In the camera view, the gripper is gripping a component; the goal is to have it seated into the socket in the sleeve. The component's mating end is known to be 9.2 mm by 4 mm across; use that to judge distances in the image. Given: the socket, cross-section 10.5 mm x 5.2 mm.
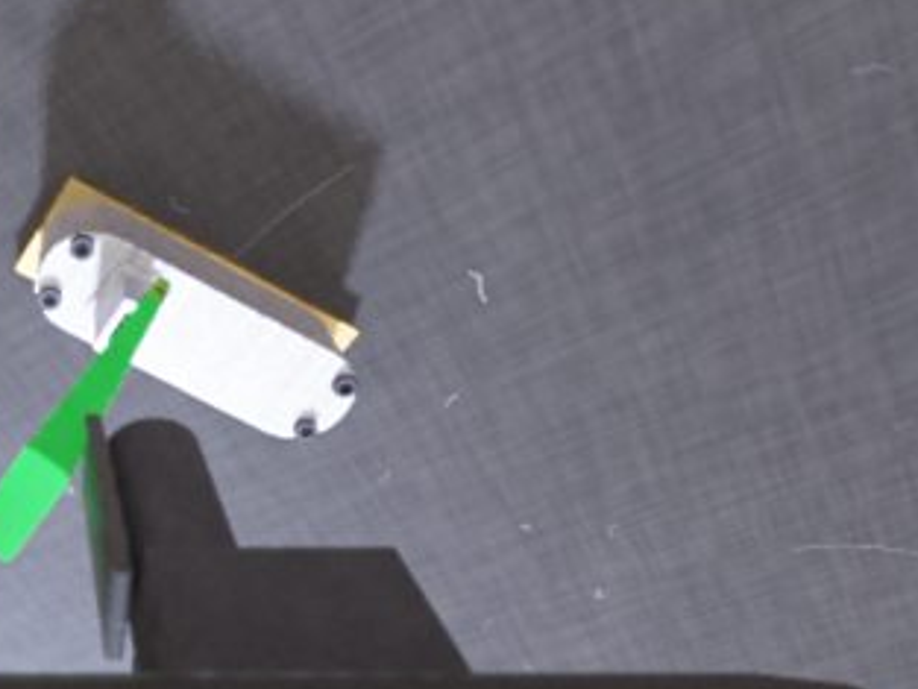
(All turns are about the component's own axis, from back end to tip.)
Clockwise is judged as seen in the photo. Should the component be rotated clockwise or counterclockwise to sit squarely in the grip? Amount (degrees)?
30° counterclockwise
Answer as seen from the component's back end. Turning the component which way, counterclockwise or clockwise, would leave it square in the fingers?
counterclockwise
